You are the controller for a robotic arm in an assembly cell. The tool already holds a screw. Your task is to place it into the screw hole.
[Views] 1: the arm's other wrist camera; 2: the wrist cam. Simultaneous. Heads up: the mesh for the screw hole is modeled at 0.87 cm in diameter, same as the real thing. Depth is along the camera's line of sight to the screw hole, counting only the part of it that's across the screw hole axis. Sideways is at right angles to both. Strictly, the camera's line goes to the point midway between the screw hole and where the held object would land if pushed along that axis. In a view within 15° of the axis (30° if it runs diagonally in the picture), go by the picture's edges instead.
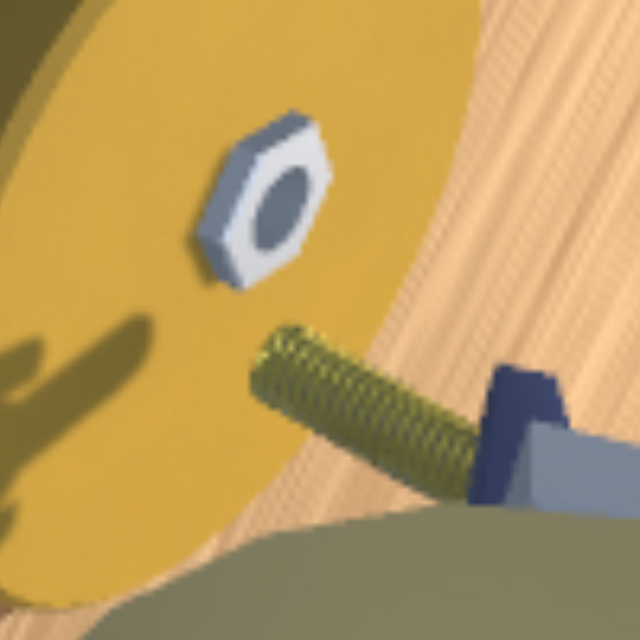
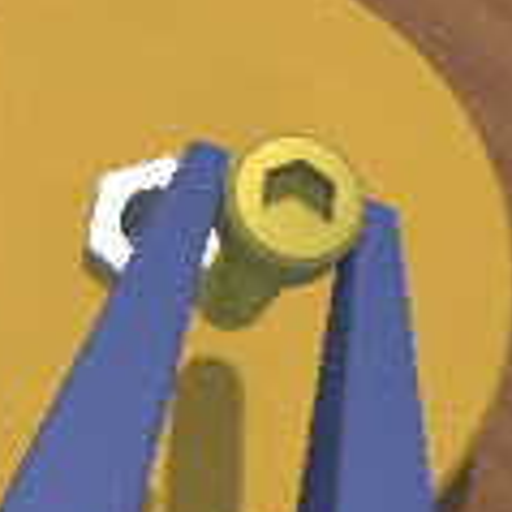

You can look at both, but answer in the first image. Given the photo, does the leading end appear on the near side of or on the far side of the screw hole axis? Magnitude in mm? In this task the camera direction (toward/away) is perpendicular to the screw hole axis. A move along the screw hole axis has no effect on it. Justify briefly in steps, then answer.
The first image: leading end at (274, 359), screw hole at (281, 209)
The second image: leading end at (229, 295), screw hole at (158, 222)
Let g be the gap along the axis, d the offset away from the first image's camera, and s the offset downward in the first image
s ≈ 12.1 mm
In the first image it looks 5.5 mm out along the axis: 0.9 g + 0.44 d - 0.02 s = 5.5
In the second image it looks -4.3 mm out along the axis: 0.36 g + 0.82 d - 0.44 s = -4.3
Solving: g = 7.3 mm, d = -2.0 mm
So: Near side, 2.0 mm
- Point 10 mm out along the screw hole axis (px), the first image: (371, 257)
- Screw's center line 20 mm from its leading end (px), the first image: (460, 466)
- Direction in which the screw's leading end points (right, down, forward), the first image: [-0.83, -0.47, 0.29]
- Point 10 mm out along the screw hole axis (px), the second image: (172, 189)
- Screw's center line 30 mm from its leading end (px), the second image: (298, 196)
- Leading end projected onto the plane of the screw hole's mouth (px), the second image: (216, 314)
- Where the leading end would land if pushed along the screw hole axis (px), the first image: (208, 323)
